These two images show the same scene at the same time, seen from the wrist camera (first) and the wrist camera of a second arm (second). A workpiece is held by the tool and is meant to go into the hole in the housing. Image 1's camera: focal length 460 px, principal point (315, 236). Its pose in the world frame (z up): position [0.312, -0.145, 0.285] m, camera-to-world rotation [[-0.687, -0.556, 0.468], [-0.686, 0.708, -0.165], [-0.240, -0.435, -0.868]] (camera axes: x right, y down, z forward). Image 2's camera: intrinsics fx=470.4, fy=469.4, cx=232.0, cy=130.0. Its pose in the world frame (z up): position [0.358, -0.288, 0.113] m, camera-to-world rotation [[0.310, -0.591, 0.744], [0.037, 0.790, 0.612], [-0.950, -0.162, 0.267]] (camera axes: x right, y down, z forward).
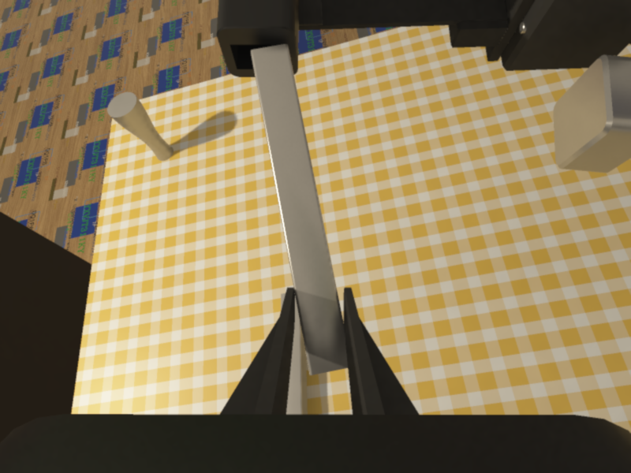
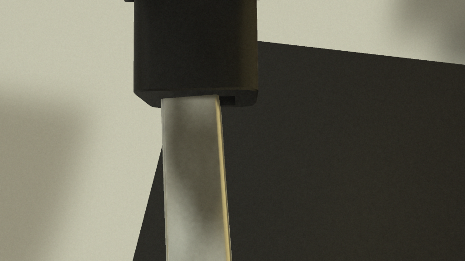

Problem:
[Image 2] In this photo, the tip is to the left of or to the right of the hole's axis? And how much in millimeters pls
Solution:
4 mm left

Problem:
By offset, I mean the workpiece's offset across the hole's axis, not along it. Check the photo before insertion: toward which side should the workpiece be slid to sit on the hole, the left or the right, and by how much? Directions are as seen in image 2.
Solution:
The right, 4 mm

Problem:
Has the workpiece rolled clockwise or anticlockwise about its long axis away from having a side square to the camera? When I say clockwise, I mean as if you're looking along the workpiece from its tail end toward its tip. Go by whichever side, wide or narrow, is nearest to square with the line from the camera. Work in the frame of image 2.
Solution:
anticlockwise

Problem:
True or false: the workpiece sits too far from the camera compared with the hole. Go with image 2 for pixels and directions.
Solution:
False

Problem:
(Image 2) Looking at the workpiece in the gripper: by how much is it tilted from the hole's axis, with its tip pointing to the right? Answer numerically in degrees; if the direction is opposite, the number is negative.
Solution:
-3

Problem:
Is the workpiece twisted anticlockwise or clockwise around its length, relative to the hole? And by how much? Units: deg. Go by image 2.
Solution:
0°

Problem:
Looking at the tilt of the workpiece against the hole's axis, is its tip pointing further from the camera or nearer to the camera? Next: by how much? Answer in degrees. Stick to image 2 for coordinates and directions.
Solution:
11° further

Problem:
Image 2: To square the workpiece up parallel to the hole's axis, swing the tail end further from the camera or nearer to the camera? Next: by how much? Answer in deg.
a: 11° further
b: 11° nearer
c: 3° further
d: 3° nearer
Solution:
a
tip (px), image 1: (270, 57)
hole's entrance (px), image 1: (253, 57)
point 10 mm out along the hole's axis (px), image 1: (252, 78)
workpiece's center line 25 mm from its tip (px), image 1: (281, 113)
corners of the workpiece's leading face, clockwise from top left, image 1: (250, 50), (287, 43), (289, 64), (255, 70)
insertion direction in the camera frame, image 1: [0.00, -0.97, 0.25]
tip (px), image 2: (192, 106)
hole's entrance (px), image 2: (206, 101)
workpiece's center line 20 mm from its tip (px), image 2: (196, 178)
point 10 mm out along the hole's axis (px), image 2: (206, 136)
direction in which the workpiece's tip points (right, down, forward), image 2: [-0.07, -0.96, 0.28]
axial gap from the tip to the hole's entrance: 2 mm
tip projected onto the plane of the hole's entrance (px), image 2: (192, 97)
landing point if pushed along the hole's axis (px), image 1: (271, 52)
